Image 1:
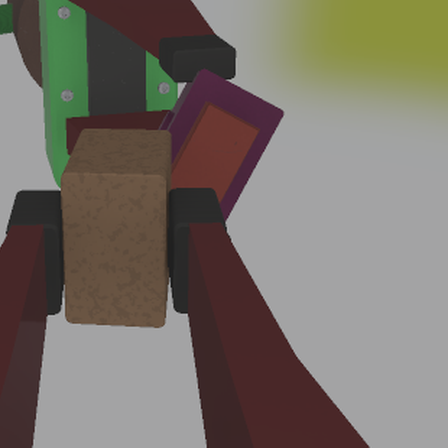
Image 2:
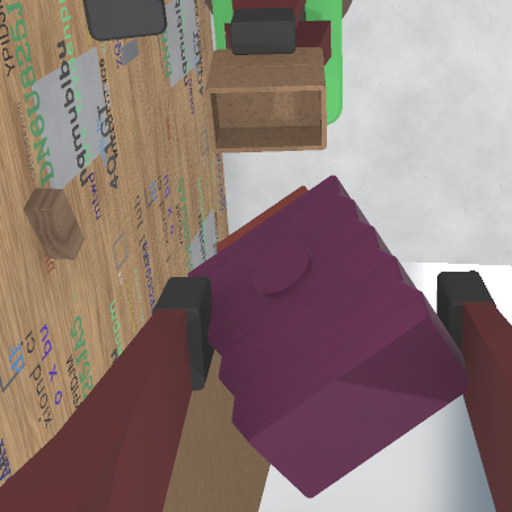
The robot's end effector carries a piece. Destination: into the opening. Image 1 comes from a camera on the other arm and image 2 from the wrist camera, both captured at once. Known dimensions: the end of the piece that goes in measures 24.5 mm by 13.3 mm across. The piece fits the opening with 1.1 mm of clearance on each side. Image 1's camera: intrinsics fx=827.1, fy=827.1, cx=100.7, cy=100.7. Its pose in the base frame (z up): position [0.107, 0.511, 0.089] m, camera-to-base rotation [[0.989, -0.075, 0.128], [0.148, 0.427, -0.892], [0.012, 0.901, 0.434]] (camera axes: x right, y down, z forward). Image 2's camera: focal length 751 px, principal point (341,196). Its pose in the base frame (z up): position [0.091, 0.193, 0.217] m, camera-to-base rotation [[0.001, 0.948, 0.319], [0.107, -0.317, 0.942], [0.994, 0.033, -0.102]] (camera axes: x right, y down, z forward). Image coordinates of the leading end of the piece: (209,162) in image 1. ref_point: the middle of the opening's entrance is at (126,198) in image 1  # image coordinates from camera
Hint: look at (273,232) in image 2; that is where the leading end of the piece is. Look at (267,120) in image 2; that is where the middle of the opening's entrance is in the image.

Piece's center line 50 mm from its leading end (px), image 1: (195,149)
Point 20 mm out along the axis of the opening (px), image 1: (134,162)
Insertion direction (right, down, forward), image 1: [-0.12, 0.28, -0.95]
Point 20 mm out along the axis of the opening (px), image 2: (265,162)
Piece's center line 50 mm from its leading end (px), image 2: (346,374)
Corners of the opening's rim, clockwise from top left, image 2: (210,93), (320,90), (321,145), (216,148)
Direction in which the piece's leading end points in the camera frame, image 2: [-0.33, -0.47, 0.82]
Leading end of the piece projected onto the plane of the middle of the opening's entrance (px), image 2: (275,177)
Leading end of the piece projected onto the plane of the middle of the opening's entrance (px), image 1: (210,205)

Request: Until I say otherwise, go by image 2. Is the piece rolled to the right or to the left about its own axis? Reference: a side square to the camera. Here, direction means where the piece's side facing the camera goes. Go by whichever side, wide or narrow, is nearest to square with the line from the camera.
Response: Left

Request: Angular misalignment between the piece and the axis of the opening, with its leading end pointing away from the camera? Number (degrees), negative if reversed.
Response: 6

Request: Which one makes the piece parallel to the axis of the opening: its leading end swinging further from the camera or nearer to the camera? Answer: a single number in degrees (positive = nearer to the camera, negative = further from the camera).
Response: 6

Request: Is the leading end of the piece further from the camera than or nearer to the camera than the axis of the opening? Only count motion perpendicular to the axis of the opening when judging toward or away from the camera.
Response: Further

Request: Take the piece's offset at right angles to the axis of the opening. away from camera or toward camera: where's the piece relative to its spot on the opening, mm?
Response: away from camera, 17 mm

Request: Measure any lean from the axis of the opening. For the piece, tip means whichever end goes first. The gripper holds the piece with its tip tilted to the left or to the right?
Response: The tip is tilted to the left.

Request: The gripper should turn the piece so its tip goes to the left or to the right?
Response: So the tip goes to the right.

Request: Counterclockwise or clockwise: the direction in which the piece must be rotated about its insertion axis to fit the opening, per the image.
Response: clockwise

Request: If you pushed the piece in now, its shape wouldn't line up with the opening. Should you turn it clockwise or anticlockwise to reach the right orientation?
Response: Turn it clockwise.

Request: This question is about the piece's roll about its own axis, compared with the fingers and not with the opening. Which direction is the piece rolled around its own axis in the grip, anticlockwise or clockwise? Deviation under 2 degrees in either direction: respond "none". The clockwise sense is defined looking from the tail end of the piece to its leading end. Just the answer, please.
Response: Anticlockwise
